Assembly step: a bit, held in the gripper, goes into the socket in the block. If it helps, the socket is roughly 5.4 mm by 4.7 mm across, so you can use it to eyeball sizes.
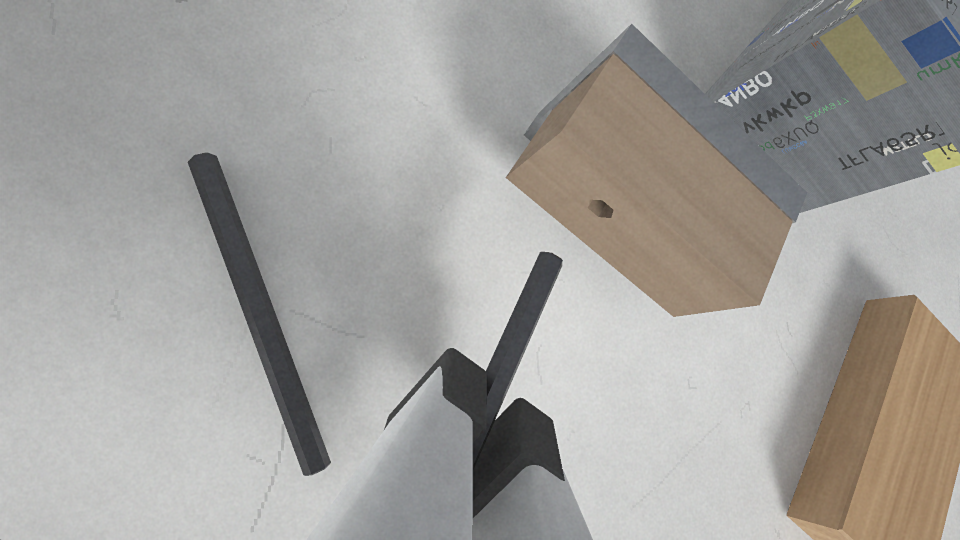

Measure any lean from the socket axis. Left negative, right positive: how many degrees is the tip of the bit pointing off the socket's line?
-6.3°

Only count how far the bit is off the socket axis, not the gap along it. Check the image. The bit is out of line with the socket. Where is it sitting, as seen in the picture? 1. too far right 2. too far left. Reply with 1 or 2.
2

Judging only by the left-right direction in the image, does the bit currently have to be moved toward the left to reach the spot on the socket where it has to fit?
No

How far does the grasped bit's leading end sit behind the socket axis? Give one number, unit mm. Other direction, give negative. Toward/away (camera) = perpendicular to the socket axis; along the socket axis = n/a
1.5

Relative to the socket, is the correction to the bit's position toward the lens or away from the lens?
Toward the lens

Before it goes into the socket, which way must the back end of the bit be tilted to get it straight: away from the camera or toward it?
The back end must be tilted 4.6° toward the camera.

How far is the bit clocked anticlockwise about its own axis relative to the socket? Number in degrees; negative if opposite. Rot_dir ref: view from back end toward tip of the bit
0.6
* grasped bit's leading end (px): (551, 257)
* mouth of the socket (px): (600, 208)
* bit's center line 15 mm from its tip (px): (518, 333)
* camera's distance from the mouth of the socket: 9.8 cm
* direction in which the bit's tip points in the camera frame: [0.42, -0.86, 0.30]
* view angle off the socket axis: 56.3°
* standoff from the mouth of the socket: 12.7 mm
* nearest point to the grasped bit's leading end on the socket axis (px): (569, 262)
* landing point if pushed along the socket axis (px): (583, 204)
